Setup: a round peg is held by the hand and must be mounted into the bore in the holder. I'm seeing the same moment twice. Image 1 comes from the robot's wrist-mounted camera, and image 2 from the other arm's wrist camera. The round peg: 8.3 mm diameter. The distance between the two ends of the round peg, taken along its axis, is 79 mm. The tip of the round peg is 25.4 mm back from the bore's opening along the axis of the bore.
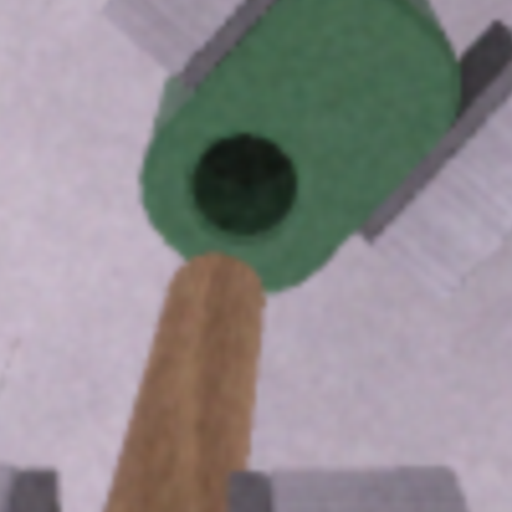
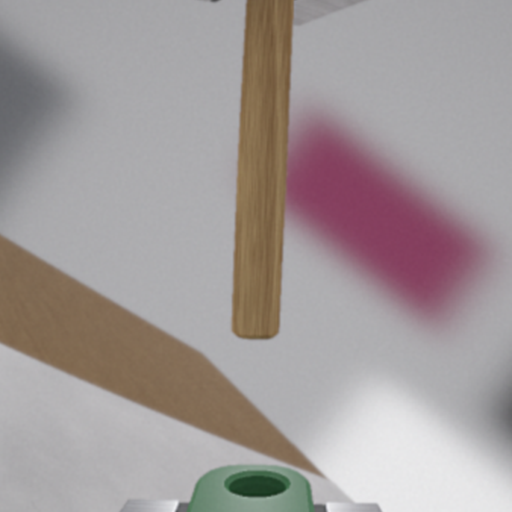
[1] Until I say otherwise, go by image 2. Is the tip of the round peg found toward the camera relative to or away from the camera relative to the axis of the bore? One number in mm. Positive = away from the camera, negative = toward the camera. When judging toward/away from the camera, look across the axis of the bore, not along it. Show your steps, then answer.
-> Image 2: tip at (255, 336), bore at (257, 483)
Image 1: tip at (215, 298), bore at (244, 187)
Let g be the gap along the axis, d the offset away from image 2's camera, and s the offset to the right in image 2
s ≈ -0.3 mm
In image 2 it looks 24.6 mm out along the axis: 0.91 g + 0.42 d = 24.6
In image 1 it looks 9.4 mm out along the axis: 0.26 g + 0.78 d - 0.57 s = 9.4
Solving: g = 25.5 mm, d = 3.3 mm
So: 3.3
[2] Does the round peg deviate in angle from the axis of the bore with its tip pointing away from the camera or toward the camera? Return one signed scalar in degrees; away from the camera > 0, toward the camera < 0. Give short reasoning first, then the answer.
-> If it were straight, the round peg would be seen about 80° from end-on
It's seen about 80° from end-on
Its rear end leans 80 - 80 = 0°
So: 0
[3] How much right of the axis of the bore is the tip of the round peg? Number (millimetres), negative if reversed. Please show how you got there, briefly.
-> Tip at (255, 336), bore at (257, 483)
Gap along the axis ≈ 25.4 mm
Pushed straight in, it lands at (255, 475)
Its miss has a component of 1.6 px left
Scale that way ≈ 5.6 px/mm
Offset = 1.6 / 5.6 = 0.3 mm
So: -0.3
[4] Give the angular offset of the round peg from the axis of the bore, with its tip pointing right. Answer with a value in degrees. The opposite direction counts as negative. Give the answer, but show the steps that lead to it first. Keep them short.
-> Tip at (255, 336)
50 mm back along its center line: (267, 46)
If it were straight, that would be at (256, 46)
The difference has a component of 11.4 px right
At about 5.93 px/mm, that's 11.4 / 5.93 = 1.9 mm
Its rear end leans asin(1.9 / 50) = 2° that way, so its tip points left
So: -2
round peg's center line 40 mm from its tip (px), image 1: (181, 475)
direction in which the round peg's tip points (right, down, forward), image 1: [0.06, -0.10, 0.99]
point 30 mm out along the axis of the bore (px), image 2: (256, 312)
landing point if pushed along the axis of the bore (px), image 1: (223, 216)
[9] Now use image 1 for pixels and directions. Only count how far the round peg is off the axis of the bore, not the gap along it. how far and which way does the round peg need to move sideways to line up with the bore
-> 1.8 mm right
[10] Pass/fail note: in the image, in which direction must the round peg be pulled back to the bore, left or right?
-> Right
